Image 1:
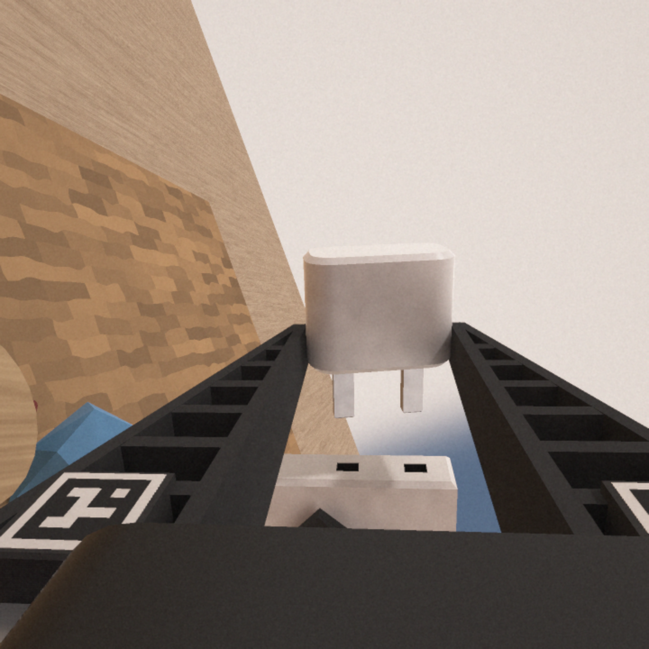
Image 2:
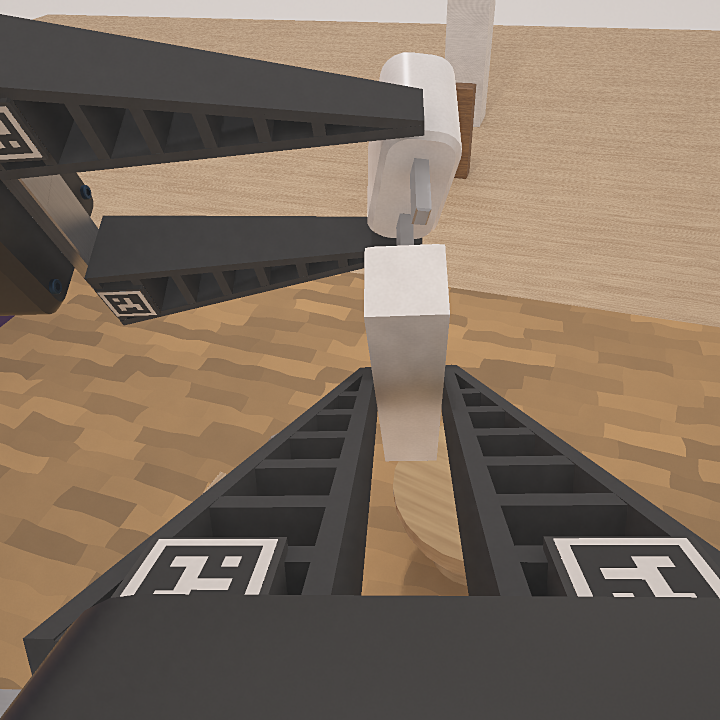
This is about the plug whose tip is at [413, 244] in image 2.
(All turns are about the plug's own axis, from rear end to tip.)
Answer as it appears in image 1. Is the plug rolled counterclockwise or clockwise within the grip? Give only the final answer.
Counterclockwise

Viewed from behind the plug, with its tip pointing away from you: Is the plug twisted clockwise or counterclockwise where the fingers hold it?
Counterclockwise

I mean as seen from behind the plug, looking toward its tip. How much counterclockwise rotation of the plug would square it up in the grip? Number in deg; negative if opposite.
-12

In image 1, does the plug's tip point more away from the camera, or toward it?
Away
